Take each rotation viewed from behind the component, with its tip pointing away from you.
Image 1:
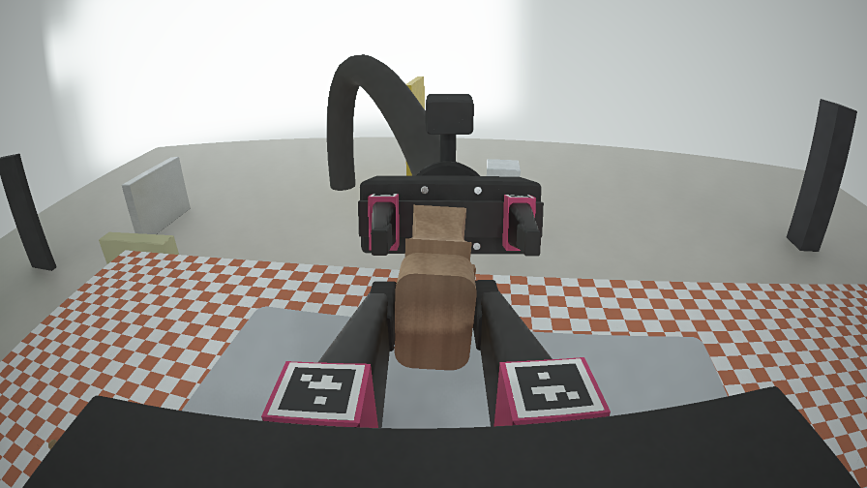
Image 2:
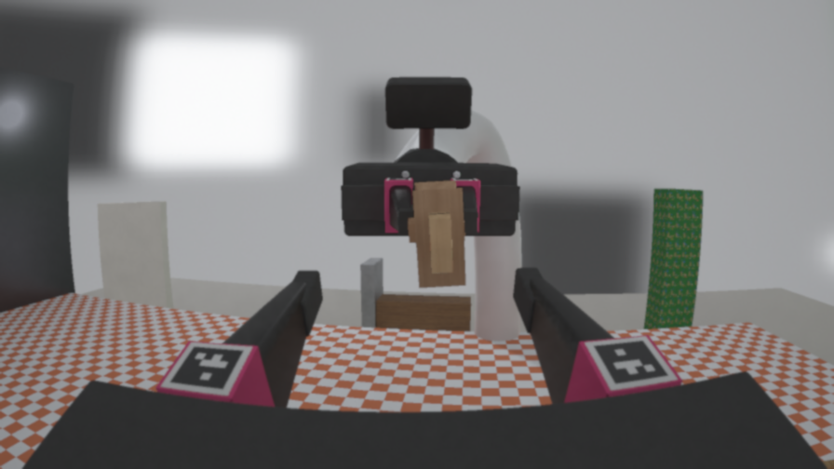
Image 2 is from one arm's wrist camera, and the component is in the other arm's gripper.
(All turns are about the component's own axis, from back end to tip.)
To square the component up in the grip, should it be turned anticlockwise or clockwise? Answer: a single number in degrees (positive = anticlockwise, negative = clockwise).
4

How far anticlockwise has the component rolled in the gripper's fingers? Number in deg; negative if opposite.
-4
